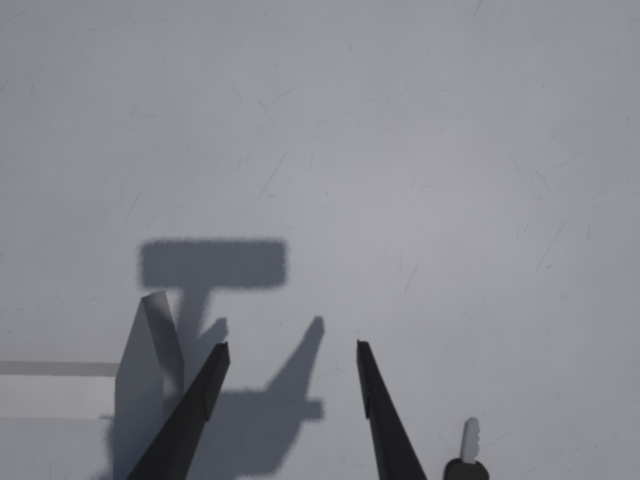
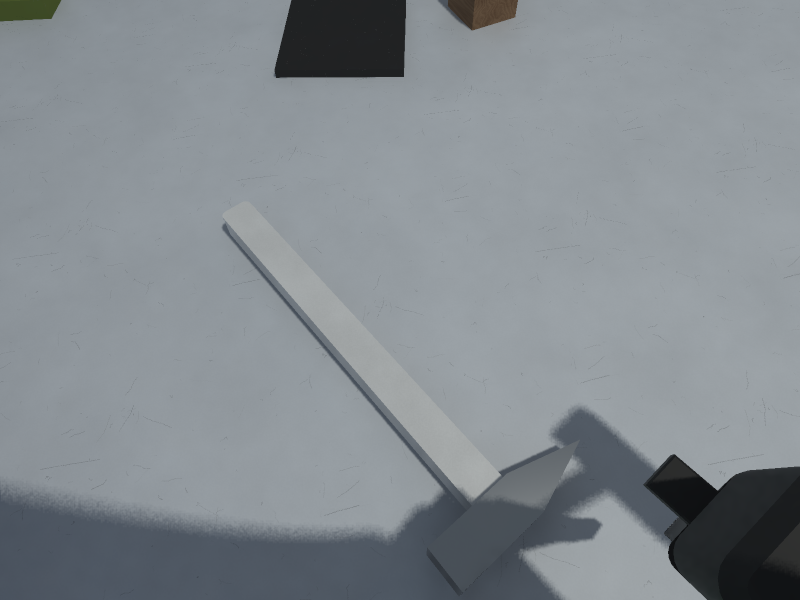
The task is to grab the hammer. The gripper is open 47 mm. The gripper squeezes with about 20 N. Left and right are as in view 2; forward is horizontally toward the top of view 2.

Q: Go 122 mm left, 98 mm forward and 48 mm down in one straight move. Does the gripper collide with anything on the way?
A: Yes.
